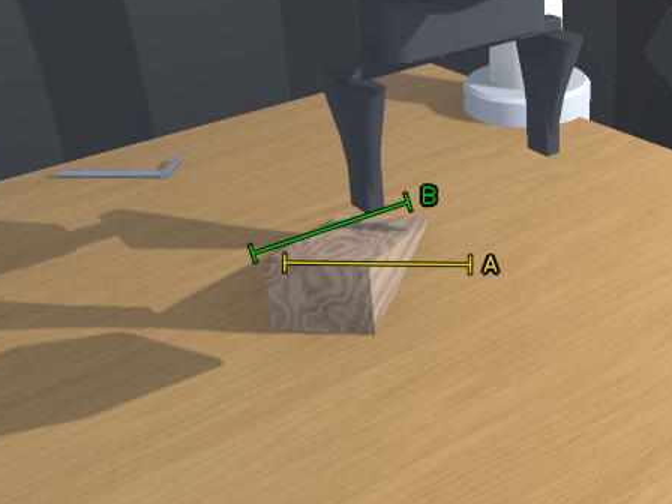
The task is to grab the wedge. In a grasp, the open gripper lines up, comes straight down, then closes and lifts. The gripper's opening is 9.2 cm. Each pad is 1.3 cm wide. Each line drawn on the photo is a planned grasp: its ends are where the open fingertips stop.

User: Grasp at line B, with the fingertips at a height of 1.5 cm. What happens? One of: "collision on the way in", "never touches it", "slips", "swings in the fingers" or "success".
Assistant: slips
